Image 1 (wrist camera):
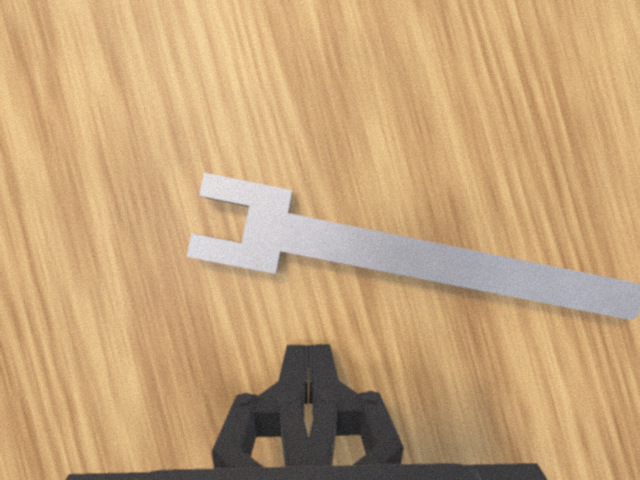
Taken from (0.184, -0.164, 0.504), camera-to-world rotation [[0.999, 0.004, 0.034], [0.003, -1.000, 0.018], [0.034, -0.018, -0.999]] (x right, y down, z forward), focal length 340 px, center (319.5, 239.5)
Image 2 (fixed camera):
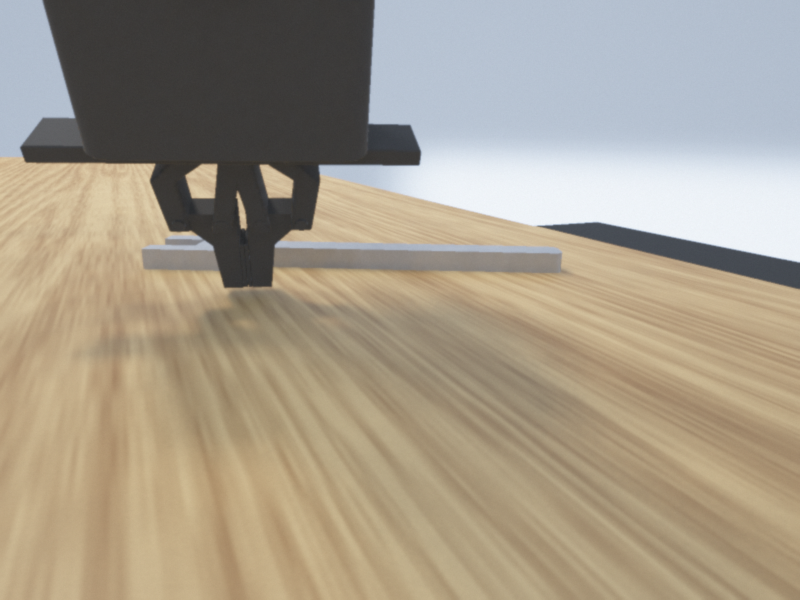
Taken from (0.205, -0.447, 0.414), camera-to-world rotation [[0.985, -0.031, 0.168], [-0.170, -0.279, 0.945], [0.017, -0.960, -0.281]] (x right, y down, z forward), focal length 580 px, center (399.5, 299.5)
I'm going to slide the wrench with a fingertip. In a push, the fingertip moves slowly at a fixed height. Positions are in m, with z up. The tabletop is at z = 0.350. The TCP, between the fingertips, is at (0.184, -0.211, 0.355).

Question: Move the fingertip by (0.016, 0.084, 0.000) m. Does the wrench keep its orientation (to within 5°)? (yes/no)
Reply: no

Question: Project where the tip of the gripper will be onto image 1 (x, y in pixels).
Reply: (344, 163)

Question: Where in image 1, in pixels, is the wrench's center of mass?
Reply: (398, 255)

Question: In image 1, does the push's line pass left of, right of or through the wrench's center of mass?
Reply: Left of it
